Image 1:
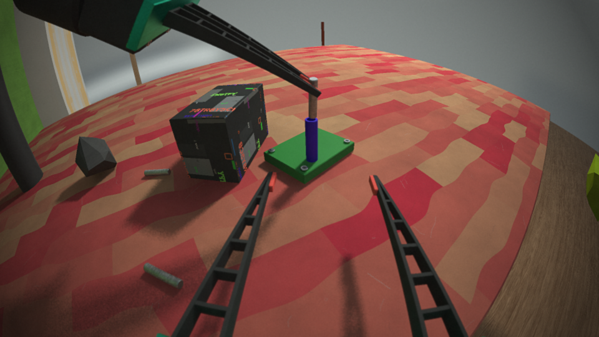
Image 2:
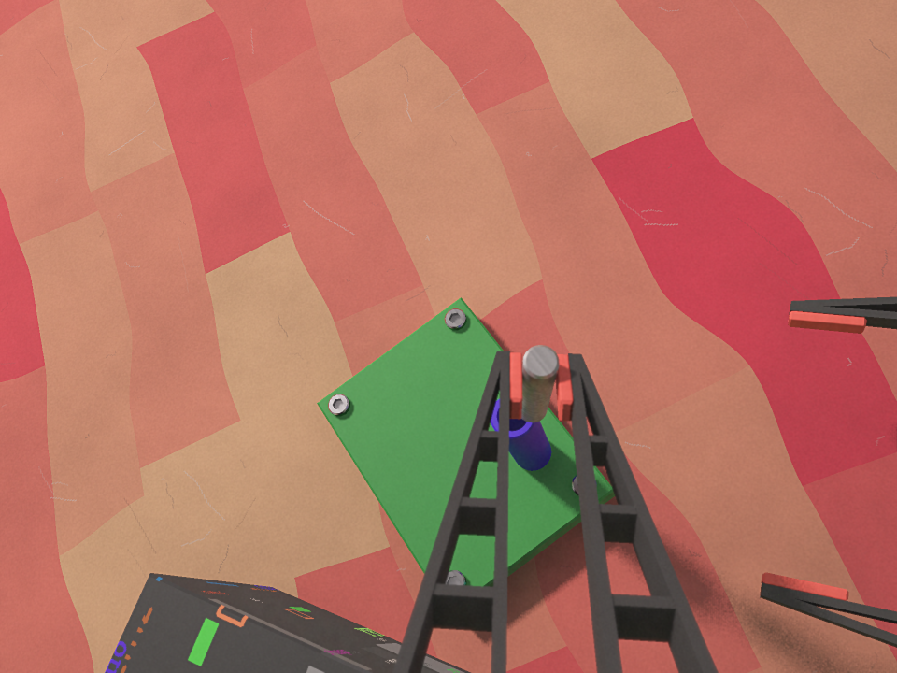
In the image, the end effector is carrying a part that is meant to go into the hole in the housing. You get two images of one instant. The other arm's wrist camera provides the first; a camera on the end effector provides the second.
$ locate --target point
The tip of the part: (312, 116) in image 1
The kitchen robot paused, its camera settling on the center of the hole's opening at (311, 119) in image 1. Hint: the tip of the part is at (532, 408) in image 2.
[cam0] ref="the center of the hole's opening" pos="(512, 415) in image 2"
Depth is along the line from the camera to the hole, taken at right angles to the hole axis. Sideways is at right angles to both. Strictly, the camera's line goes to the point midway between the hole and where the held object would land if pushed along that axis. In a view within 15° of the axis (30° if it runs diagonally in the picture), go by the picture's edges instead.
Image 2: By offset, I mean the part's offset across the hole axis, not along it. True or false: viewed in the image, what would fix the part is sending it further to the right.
False
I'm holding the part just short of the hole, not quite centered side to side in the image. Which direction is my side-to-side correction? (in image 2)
Leftward.
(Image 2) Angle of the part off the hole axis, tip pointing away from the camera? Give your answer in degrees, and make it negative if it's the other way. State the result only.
4.1
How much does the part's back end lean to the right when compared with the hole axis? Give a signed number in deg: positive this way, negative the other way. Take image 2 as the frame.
8.7
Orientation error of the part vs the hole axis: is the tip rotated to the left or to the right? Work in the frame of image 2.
left
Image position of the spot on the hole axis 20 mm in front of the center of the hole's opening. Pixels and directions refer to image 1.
(310, 95)
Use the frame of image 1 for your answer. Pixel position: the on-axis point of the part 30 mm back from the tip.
(313, 80)
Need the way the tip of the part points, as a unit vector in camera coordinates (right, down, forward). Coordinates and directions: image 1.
[0.03, 0.70, 0.71]
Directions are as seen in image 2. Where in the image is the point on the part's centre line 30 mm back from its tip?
(540, 364)
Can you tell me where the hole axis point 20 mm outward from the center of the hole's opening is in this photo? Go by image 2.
(498, 389)
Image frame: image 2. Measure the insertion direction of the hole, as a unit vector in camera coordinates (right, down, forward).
[0.22, 0.35, 0.91]
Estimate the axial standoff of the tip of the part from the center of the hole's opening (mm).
4 mm
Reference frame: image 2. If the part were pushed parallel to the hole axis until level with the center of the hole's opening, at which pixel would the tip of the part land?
(534, 413)
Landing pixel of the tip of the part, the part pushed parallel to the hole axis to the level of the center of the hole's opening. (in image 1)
(312, 121)
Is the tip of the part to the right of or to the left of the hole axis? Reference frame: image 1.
right
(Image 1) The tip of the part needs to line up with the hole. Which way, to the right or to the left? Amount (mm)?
left, 1 mm
